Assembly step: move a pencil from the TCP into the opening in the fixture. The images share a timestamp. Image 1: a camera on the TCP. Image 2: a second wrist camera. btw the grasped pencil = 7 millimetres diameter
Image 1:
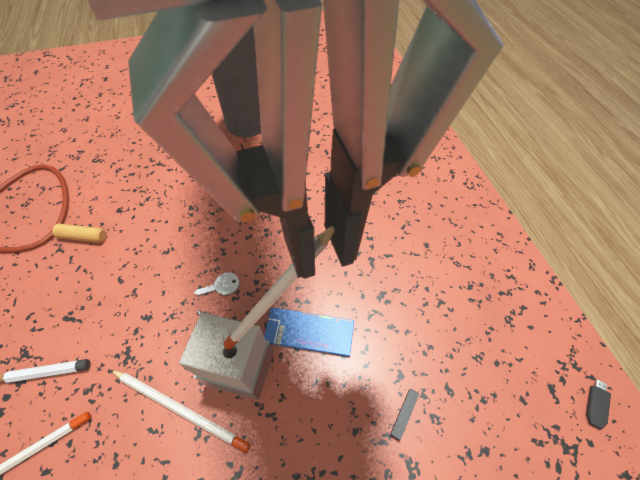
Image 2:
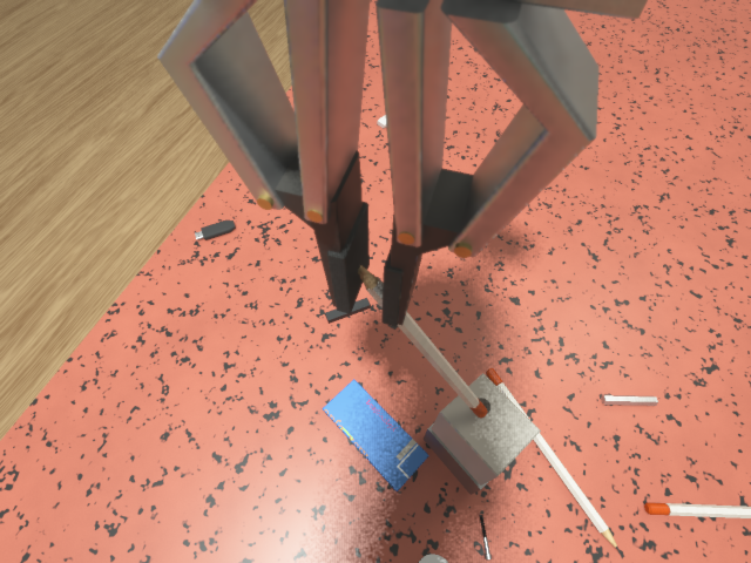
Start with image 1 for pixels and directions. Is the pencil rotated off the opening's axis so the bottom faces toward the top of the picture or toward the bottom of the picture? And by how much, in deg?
down, 9°
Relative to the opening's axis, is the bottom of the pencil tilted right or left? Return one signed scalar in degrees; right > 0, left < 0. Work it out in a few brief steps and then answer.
Bottom at (227, 344)
50 mm back along its center line: (257, 311)
If it were straight, that would be at (208, 319)
The difference has a component of 45.0 px right
At about 1.74 px/mm, that's 45.0 / 1.74 = 25.9 mm
Its top leans asin(25.9 / 50) = 31° that way, so its bottom points left
Answer: -31
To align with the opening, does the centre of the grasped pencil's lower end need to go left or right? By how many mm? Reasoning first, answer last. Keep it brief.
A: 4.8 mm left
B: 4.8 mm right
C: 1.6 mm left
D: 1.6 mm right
Bottom at (227, 344), opening at (229, 351)
Gap along the axis ≈ 1.5 mm
Pushed straight in, it lands at (228, 345)
Its miss has a component of 2.3 px left
Scale that way ≈ 1.47 px/mm
Offset = 2.3 / 1.47 = 1.6 mm
Answer: D
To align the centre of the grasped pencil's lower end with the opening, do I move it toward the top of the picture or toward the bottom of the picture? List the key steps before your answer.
Bottom at (227, 344), opening at (229, 351)
Gap along the axis ≈ 1.5 mm
Pushed straight in, it lands at (228, 345)
Its miss has a component of 6.1 px toward the top of the picture
Scale that way ≈ 1.5 px/mm
Offset = 6.1 / 1.5 = 4.1 mm
Answer: down
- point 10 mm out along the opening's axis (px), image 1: (226, 347)
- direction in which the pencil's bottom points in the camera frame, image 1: [-0.52, 0.58, 0.63]
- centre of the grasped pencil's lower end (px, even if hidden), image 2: (481, 412)
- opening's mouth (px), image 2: (482, 406)
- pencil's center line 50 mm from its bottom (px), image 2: (447, 371)
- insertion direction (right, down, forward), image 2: [0.00, 0.53, 0.85]
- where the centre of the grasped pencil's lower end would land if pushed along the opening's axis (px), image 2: (481, 413)
